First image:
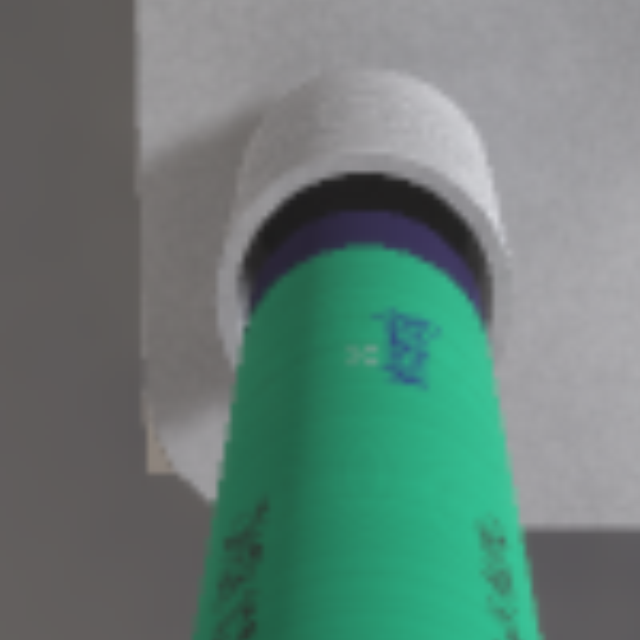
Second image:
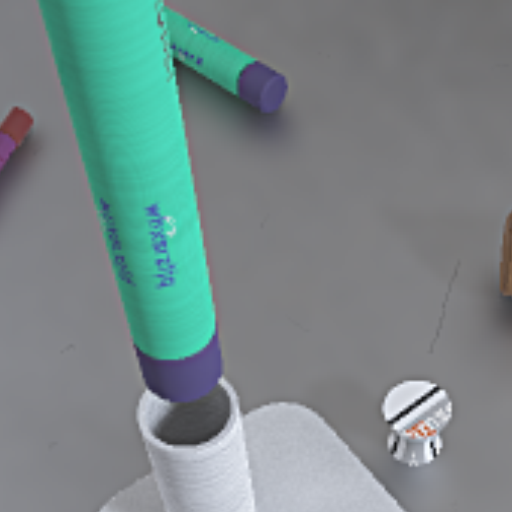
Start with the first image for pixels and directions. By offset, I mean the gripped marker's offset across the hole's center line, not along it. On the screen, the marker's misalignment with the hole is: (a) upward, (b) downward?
(a) upward
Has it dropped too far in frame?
No
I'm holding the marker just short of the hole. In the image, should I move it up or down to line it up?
down
